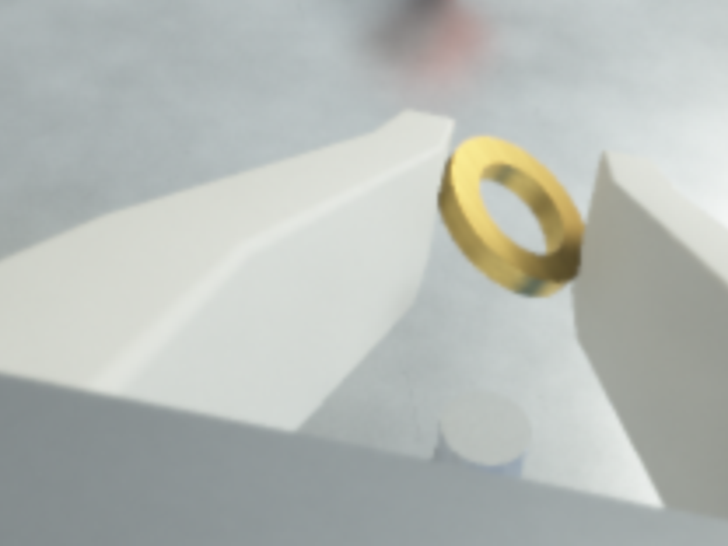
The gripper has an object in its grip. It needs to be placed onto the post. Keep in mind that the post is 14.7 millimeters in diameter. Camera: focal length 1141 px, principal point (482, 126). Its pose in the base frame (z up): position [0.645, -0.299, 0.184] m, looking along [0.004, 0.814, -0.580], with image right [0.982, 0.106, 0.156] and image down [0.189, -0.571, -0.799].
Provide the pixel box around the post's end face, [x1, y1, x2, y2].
[440, 390, 531, 464]
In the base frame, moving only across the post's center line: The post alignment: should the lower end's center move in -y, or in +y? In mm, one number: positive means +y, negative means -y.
-11.8
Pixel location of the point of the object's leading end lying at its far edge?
(516, 173)
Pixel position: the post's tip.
(486, 426)
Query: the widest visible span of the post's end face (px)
92 px
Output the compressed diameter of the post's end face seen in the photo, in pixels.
72 px
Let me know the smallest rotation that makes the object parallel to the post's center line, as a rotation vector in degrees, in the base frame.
[-1, -29, 0]
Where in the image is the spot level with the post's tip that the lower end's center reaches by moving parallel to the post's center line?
(471, 367)
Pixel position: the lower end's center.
(503, 224)
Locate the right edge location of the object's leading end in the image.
(569, 271)
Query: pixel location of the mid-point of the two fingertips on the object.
(513, 207)
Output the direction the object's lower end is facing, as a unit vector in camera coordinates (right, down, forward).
[-0.61, 0.60, 0.53]
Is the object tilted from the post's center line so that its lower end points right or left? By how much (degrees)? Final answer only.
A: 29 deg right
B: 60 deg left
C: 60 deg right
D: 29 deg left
D
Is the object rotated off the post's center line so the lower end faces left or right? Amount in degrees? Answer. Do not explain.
Left, 29 deg
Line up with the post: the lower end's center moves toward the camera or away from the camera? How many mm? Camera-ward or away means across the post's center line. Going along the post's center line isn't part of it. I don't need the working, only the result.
Toward, 11.5 mm
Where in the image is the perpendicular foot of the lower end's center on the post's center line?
(521, 281)
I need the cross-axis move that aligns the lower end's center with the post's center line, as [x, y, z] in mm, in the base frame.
[3.7, -11.8, 0.0]
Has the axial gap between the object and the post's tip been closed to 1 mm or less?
No
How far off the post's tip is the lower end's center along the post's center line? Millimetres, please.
32.0 mm
